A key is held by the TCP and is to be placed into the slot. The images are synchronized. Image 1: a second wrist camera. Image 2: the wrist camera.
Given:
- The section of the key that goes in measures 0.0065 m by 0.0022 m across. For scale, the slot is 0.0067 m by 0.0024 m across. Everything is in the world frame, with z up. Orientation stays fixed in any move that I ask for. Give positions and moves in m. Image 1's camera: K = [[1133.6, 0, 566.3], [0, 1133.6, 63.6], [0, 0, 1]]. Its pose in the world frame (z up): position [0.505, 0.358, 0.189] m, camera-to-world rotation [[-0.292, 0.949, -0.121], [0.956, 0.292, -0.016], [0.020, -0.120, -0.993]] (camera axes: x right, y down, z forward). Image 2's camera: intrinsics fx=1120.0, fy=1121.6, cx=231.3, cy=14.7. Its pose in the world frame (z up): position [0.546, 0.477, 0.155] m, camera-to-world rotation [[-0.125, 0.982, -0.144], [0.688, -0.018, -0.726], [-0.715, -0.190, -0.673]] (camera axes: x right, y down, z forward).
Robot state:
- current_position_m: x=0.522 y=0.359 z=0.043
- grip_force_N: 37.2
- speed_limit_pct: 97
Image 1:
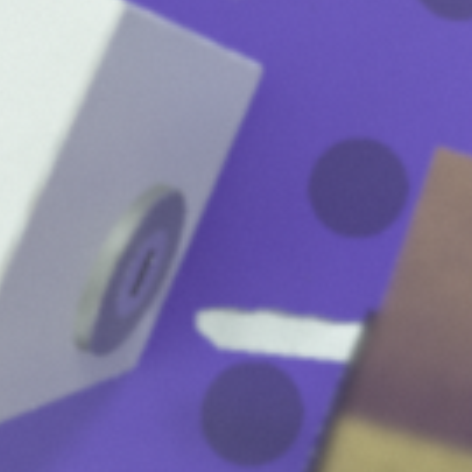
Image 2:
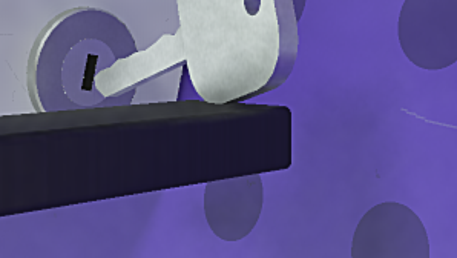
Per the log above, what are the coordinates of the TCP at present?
x=0.522 y=0.359 z=0.043
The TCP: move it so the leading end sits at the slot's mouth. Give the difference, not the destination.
x=-0.002 y=-0.011 z=-0.005
